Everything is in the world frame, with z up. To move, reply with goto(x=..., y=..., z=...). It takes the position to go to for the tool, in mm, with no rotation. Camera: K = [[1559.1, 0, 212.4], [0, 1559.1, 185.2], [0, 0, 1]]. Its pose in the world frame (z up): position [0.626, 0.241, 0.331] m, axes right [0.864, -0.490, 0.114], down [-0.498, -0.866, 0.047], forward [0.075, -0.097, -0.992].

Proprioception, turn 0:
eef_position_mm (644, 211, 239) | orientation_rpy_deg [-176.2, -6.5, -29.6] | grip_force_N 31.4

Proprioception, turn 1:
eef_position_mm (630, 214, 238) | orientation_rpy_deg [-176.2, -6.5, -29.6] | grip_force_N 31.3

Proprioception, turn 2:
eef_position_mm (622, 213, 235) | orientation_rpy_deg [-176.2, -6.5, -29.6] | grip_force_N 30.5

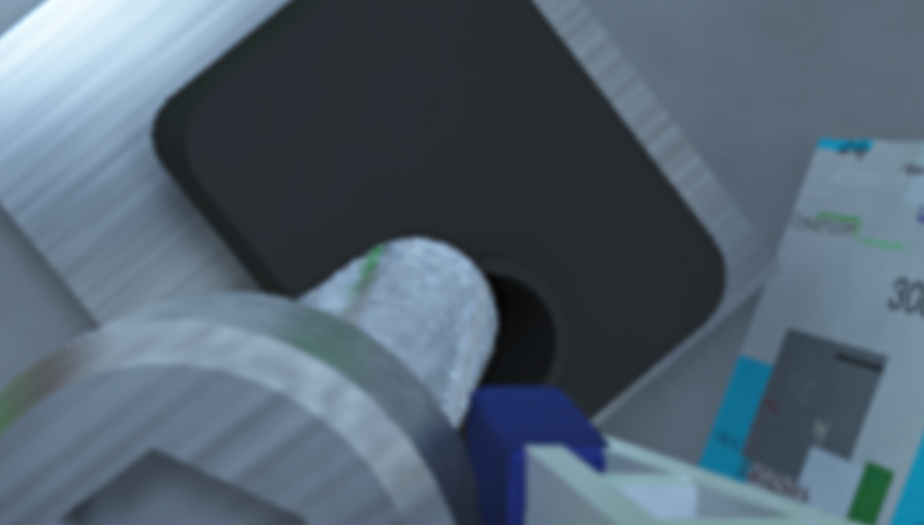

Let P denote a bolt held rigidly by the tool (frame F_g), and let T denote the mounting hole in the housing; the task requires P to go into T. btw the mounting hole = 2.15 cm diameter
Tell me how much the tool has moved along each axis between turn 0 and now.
(-22, 2, -4)
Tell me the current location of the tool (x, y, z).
(622, 213, 235)
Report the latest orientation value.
[-176.2, -6.5, -29.6]
